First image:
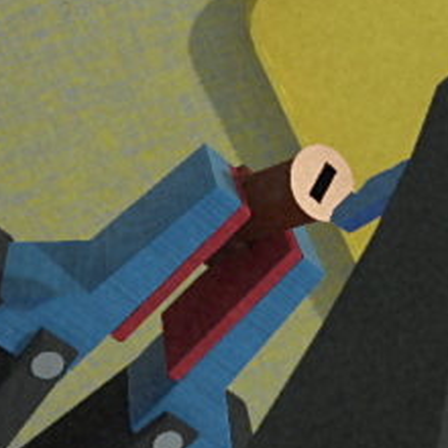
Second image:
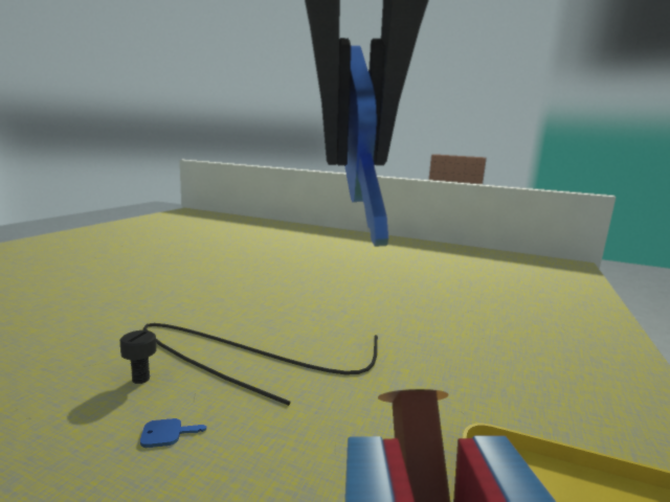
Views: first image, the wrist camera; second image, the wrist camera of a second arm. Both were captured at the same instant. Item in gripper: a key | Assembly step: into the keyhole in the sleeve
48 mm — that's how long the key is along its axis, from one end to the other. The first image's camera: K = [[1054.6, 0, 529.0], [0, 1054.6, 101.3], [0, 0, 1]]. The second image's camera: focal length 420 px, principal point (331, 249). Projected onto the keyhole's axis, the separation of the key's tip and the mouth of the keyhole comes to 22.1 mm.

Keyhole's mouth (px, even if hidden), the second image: (412, 396)
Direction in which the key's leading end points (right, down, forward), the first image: [-0.71, 0.42, 0.56]
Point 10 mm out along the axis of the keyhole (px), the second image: (407, 343)
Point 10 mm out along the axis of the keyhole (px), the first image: (361, 169)
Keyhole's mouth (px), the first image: (322, 182)
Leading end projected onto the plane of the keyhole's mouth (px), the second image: (391, 372)

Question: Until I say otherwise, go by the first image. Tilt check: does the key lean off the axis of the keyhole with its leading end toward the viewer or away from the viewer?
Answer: Toward

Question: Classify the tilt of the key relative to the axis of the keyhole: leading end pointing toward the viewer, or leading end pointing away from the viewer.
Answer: Toward
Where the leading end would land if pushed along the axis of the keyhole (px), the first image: (245, 246)
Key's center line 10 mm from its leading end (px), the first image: (383, 191)
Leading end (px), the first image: (337, 218)
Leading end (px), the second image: (381, 242)

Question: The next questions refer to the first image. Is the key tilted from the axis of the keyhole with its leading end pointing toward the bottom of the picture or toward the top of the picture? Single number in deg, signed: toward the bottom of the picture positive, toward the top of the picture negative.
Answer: 9

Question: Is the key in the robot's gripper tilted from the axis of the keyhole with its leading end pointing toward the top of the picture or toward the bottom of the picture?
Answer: Down
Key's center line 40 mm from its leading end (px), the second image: (351, 110)

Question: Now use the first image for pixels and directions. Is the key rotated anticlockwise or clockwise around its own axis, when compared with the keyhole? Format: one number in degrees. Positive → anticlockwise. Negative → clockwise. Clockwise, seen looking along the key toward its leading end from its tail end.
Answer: 0
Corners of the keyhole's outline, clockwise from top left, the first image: (326, 160), (337, 171), (319, 204), (307, 194)

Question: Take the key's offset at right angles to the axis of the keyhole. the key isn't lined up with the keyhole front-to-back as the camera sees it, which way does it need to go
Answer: back, away from the camera

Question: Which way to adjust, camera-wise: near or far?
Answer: Far.

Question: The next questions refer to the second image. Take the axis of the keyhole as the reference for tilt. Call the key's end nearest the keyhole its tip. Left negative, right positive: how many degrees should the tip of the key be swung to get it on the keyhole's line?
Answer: -7°

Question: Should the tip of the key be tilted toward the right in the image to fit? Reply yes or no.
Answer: no
